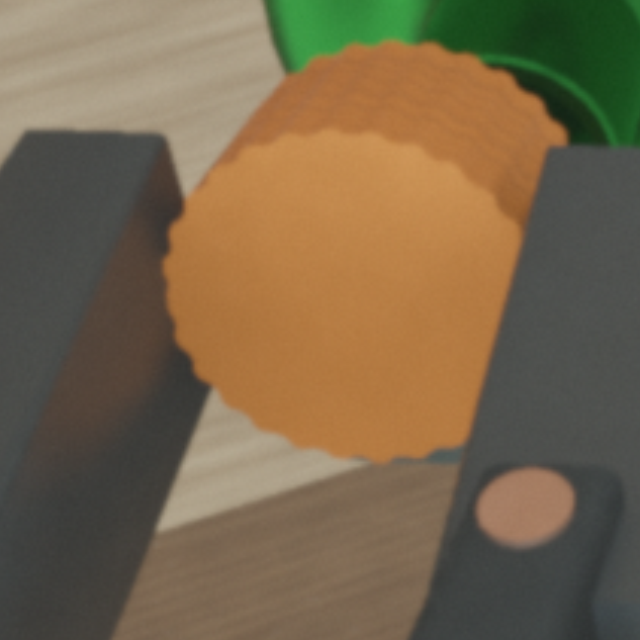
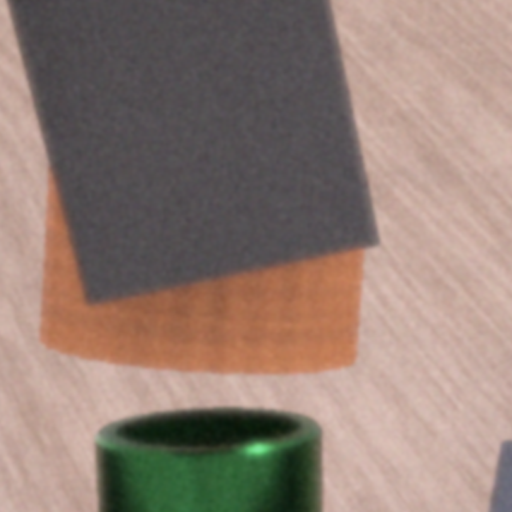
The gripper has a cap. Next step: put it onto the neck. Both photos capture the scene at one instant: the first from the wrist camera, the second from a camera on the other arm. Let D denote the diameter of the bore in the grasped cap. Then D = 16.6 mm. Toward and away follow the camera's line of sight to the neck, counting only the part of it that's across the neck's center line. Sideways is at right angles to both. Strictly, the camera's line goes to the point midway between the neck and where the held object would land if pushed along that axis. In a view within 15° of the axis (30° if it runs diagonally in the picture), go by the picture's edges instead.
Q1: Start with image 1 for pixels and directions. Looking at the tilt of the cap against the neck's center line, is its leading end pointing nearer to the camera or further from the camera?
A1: Further
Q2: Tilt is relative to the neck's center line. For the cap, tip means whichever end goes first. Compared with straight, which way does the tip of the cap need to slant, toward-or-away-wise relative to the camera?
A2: Toward the camera
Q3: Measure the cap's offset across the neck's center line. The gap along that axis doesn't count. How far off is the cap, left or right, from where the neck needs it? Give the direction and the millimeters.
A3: 4.0 mm left
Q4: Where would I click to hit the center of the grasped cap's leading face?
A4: (414, 201)
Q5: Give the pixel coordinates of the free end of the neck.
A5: (499, 162)
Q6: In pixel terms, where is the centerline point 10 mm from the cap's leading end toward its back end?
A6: (371, 274)
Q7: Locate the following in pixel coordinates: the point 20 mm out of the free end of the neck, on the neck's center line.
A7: (431, 337)
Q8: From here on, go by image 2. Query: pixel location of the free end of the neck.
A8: (209, 427)
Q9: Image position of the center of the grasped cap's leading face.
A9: (201, 349)
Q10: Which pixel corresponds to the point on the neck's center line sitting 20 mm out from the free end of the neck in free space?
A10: (199, 150)
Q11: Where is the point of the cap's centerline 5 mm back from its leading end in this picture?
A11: (206, 282)
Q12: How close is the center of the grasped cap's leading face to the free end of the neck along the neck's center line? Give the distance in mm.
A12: 5.0 mm
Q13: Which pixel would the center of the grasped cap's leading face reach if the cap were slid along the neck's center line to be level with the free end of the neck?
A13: (204, 415)
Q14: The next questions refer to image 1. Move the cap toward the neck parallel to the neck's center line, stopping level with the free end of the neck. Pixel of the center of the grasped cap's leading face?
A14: (431, 160)
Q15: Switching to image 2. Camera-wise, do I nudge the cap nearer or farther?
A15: nearer
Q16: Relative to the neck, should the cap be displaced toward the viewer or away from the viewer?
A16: Toward the viewer
